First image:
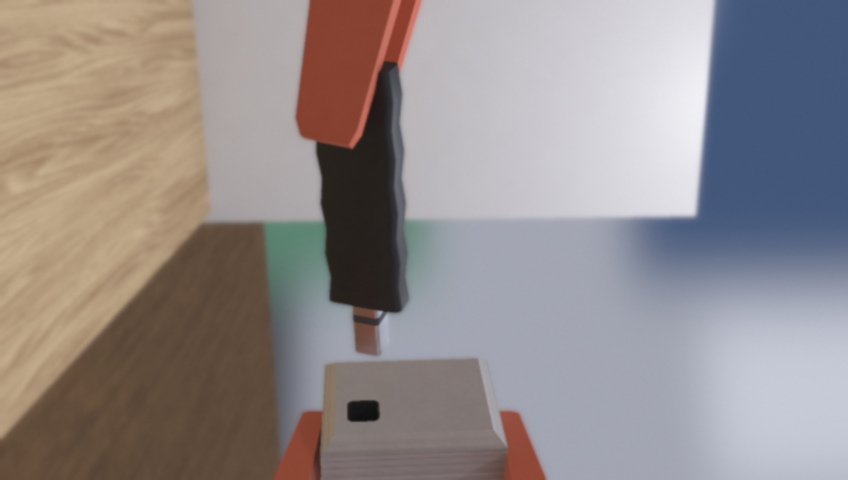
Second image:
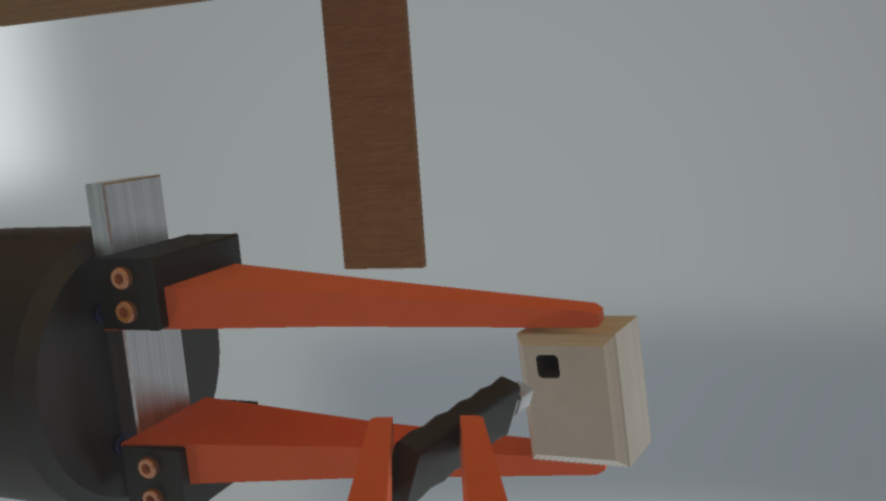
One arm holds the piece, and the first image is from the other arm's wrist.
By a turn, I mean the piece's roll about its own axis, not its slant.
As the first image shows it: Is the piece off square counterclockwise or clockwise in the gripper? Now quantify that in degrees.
clockwise, 15.9°
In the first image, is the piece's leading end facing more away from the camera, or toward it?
away
